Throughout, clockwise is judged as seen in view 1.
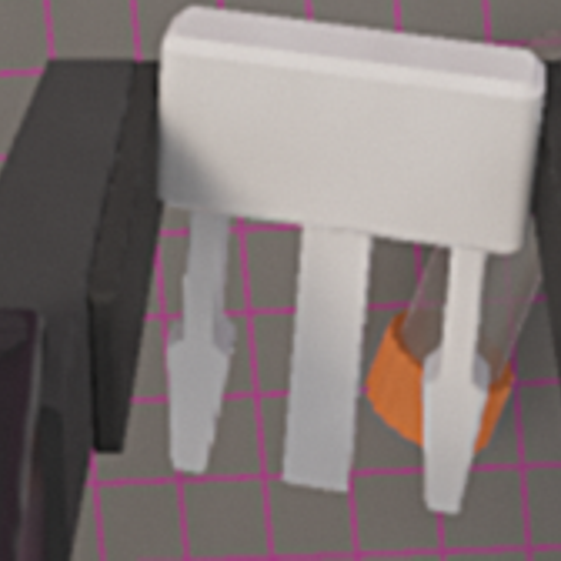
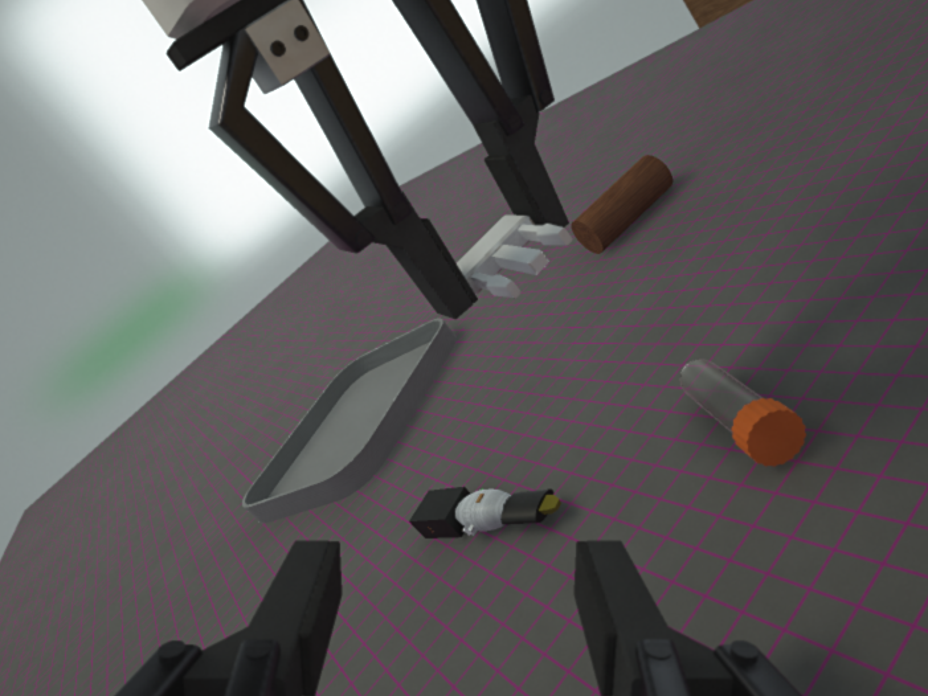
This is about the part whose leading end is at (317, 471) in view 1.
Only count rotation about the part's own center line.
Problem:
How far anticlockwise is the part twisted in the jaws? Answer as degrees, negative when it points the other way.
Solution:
-7

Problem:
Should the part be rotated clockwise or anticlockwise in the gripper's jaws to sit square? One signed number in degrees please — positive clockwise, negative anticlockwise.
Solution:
-7
